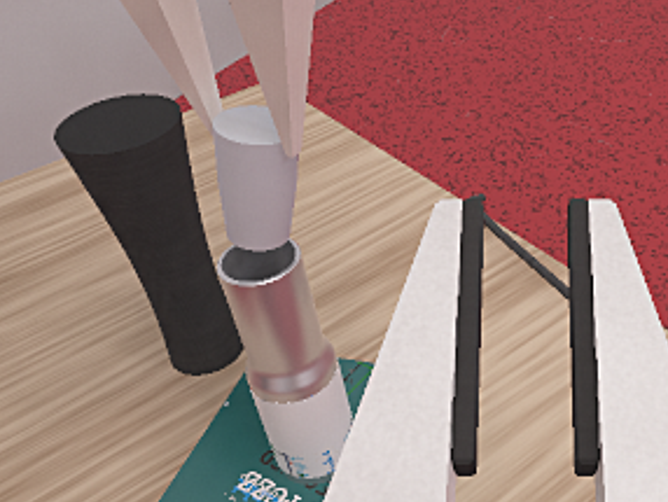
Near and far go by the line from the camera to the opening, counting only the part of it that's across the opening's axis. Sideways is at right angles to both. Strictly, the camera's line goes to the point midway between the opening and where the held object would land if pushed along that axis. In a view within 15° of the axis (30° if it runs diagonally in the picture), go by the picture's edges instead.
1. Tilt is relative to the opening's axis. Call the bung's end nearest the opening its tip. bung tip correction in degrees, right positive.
13

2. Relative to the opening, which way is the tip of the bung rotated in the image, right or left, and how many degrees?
Left, 13 degrees

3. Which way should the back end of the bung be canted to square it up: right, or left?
It should be canted left.

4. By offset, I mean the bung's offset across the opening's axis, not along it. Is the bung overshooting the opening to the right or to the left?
right

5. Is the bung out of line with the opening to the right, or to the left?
right

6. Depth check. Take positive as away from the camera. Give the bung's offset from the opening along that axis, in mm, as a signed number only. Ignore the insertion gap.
+2

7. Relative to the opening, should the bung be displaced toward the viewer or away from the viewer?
Toward the viewer

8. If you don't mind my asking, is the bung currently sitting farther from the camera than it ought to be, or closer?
farther
